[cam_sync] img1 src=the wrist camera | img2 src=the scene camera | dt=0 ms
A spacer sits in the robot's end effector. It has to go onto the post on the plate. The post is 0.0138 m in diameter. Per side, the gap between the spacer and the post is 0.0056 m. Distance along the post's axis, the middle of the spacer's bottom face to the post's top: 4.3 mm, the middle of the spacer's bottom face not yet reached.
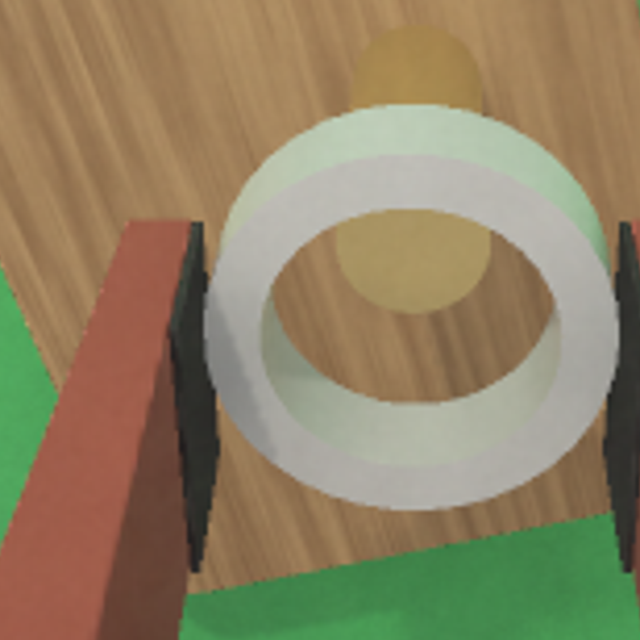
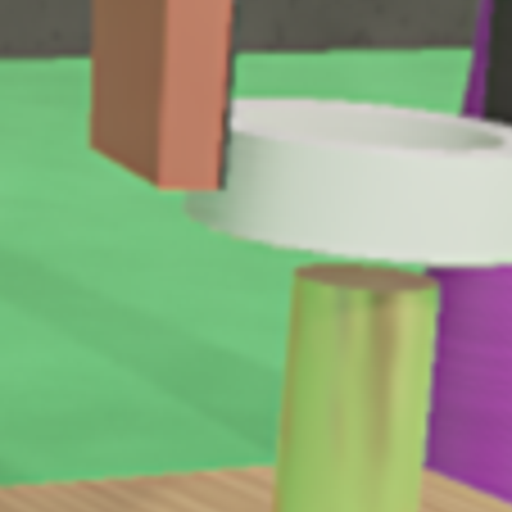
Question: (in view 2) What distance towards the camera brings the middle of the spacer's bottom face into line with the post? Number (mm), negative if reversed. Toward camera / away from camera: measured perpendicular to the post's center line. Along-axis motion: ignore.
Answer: 1.4

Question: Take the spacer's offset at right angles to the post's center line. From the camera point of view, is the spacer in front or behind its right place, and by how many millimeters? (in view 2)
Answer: Behind, 1.4 mm
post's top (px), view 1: [413, 246]
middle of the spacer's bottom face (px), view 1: [413, 285]
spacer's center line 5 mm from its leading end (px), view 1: [411, 315]
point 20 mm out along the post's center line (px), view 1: [411, 368]
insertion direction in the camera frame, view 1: [0.01, -0.54, 0.84]
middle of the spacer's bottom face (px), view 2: [363, 229]
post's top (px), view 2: [365, 277]
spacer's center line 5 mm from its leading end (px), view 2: [369, 176]
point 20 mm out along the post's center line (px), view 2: [384, 65]
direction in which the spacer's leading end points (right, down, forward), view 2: [-0.10, 0.99, 0.04]
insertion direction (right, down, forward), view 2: [-0.09, 1.00, 0.04]
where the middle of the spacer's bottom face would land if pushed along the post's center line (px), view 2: [359, 273]
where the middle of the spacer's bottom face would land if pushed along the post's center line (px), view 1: [413, 261]
